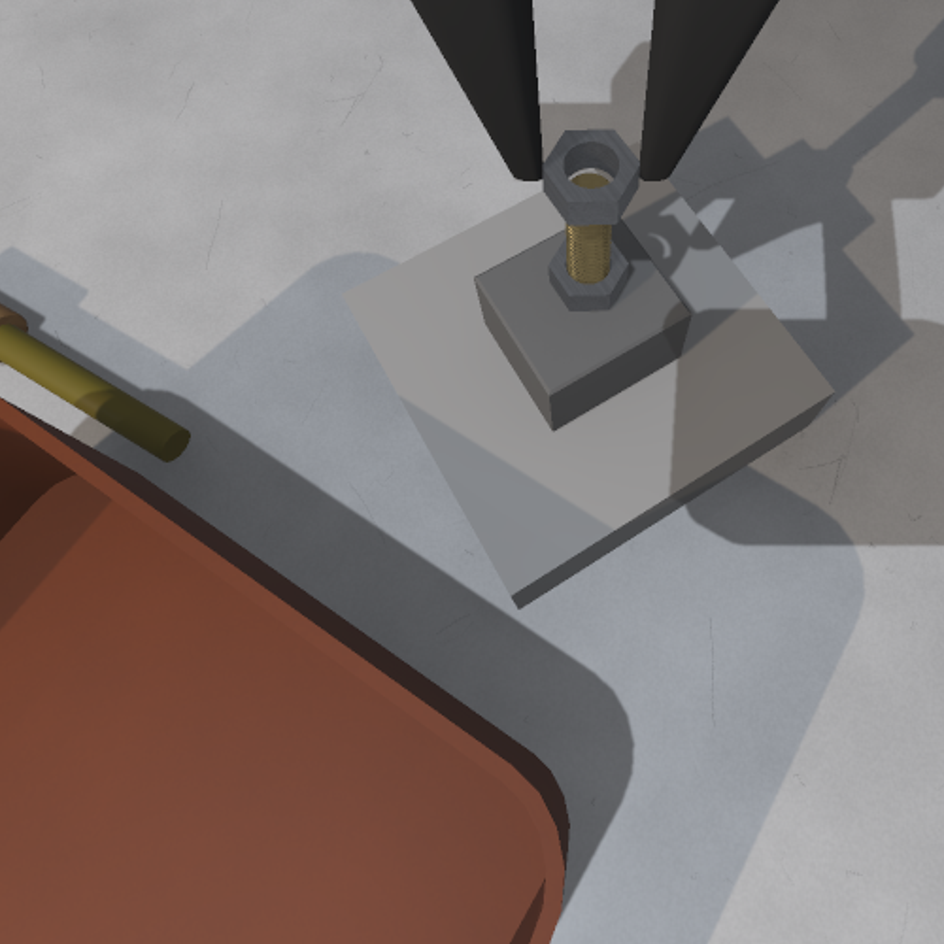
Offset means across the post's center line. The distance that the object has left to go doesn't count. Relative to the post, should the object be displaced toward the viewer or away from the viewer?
Away from the viewer
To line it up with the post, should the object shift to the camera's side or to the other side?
the other side
